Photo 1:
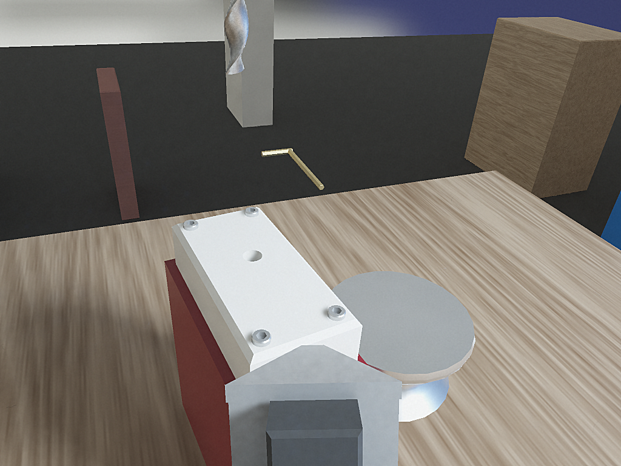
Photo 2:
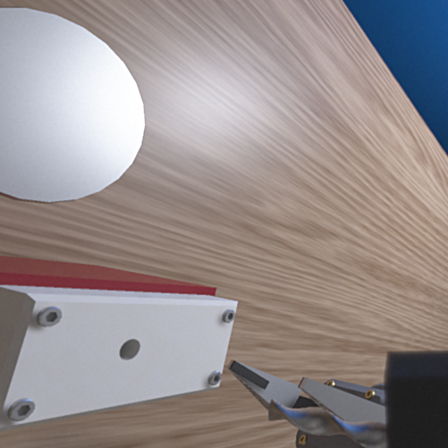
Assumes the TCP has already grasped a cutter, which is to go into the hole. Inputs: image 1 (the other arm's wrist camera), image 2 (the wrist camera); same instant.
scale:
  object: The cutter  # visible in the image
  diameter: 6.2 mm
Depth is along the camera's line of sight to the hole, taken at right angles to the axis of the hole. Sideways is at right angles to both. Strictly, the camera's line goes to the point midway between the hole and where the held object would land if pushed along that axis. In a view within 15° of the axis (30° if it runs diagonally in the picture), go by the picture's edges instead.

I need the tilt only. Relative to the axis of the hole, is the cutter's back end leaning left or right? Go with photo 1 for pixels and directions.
right

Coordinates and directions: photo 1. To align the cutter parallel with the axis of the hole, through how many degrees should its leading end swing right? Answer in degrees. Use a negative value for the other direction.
4

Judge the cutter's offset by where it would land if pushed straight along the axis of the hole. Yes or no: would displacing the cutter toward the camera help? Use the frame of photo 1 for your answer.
Yes

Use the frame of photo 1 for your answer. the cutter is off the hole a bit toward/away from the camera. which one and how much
away, 1 mm

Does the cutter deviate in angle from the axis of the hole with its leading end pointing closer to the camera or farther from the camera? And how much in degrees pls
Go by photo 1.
farther, 13 degrees

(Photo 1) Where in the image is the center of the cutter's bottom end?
[234, 70]

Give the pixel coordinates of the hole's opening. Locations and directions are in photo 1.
[252, 255]

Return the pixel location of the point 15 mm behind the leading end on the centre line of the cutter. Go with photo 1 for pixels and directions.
[236, 13]

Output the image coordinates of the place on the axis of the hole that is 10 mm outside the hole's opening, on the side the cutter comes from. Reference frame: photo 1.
[252, 229]

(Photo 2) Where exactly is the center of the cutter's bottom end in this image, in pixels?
[271, 409]

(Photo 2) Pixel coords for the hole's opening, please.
[130, 349]

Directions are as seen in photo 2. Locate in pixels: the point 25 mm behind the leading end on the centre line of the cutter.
[365, 432]

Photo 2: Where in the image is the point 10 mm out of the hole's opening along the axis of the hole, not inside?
[151, 355]

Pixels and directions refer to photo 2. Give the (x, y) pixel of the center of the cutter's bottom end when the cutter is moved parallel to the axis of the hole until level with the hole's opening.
[118, 361]

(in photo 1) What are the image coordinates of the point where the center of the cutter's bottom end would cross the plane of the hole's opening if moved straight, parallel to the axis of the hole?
[239, 254]

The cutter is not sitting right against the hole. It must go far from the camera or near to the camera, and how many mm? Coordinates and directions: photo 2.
Far from the camera, by 1 mm.
